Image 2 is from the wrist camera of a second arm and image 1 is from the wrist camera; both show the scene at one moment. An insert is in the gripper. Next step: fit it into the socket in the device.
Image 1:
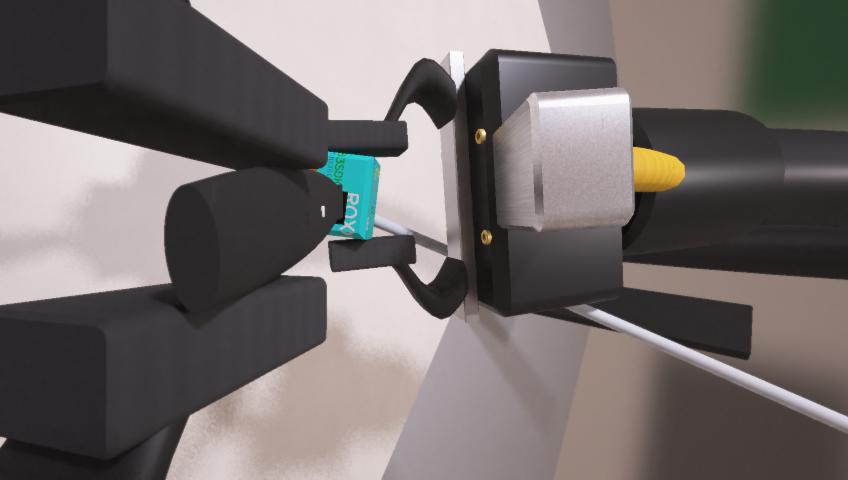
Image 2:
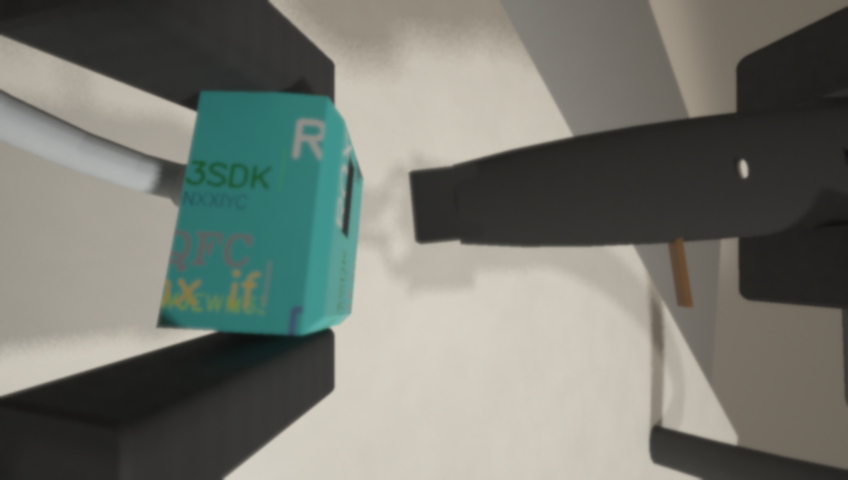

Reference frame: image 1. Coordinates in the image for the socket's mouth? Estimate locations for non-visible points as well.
[338, 207]
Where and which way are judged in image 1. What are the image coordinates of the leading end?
[336, 200]
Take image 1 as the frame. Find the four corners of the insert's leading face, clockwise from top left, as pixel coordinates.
[329, 185], [342, 185], [343, 215], [330, 215]
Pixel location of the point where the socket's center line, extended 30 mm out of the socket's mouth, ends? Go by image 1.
[304, 196]
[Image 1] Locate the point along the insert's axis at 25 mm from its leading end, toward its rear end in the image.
[319, 206]
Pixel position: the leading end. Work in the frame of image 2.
[413, 208]
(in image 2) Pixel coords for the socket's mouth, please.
[348, 197]
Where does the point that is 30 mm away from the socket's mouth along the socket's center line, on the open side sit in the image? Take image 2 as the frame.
[564, 212]
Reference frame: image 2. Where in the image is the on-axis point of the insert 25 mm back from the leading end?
[607, 188]
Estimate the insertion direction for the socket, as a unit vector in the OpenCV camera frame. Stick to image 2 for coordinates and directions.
[-1.00, -0.06, -0.04]
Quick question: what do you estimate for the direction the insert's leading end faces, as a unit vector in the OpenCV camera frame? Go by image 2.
[-0.99, 0.10, 0.06]
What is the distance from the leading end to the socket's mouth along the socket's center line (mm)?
9
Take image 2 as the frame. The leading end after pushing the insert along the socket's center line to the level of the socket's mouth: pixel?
[345, 204]
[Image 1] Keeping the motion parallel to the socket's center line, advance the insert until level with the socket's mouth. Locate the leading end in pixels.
[344, 203]
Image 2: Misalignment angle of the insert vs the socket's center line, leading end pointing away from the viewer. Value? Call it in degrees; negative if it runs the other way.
+5
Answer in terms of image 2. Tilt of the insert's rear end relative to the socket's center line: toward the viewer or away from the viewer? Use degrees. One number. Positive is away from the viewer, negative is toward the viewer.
-5
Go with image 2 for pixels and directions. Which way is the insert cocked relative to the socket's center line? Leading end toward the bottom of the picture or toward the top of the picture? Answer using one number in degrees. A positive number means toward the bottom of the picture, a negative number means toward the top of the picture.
+10
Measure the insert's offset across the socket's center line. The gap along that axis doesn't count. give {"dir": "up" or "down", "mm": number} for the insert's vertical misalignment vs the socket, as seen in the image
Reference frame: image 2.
{"dir": "down", "mm": 1}
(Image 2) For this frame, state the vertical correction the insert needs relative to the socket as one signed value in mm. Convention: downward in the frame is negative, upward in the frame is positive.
+1 mm
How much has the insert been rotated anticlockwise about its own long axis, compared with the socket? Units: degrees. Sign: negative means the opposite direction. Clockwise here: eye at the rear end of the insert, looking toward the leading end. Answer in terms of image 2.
+6
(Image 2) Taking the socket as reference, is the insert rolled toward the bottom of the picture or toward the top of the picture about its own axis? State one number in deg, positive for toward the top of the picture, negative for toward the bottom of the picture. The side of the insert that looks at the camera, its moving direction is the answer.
-6
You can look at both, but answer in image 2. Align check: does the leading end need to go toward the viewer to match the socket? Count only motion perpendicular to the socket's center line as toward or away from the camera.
no
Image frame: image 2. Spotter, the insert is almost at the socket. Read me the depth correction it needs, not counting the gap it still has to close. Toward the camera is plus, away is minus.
-2 mm
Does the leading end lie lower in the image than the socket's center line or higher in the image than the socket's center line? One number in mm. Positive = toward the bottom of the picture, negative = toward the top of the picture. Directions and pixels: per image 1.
-2
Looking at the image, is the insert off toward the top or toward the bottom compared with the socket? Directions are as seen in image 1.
It's off toward the top of the image.
